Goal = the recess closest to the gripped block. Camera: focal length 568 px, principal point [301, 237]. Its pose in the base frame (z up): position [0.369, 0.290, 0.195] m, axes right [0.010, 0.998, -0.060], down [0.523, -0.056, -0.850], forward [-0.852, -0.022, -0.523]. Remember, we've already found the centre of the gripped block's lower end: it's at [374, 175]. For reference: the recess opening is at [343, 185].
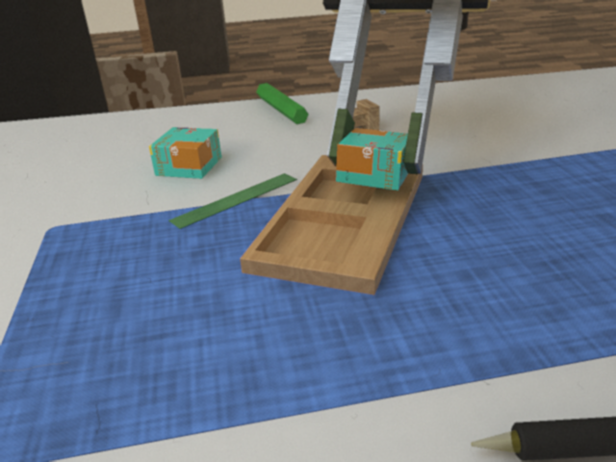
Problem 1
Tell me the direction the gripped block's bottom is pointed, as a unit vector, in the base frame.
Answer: [0.09, -0.07, -0.99]
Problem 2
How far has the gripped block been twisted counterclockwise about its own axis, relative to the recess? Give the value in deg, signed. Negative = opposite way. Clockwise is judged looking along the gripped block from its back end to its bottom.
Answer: -0.6
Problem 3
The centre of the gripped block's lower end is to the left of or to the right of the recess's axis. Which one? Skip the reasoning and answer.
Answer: Right
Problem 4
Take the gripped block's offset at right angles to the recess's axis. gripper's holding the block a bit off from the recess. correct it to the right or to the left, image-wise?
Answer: to the left
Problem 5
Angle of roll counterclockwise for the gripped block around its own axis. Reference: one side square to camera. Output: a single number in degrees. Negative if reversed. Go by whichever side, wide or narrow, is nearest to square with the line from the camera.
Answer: -12.8
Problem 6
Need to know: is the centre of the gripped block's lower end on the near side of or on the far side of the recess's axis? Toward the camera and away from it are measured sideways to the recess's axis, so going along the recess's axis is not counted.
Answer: Near side
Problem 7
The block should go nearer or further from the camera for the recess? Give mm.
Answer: Further, 7.0 mm.
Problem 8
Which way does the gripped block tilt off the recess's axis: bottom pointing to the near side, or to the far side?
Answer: Near side
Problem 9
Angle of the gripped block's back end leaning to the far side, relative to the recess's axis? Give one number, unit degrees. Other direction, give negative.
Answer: 5.4
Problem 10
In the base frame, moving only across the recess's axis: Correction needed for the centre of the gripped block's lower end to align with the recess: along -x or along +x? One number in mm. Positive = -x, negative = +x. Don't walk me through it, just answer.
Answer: 8.9
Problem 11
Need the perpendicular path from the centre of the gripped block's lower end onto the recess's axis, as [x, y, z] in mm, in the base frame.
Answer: [-8.9, -21.0, 0.0]
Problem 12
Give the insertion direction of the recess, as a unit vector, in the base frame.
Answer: [0.00, 0.00, -1.00]
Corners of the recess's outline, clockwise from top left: [322, 168], [383, 174], [367, 204], [301, 196]
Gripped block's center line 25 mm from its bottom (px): [376, 140]
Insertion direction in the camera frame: [0.06, 0.85, 0.52]
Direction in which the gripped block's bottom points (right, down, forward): [-0.01, 0.89, 0.45]
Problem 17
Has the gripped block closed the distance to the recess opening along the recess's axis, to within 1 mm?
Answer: No
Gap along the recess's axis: 10.4 mm
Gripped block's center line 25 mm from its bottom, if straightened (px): [374, 142]
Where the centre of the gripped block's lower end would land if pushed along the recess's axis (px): [374, 189]
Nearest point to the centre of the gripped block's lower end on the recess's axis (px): [343, 172]
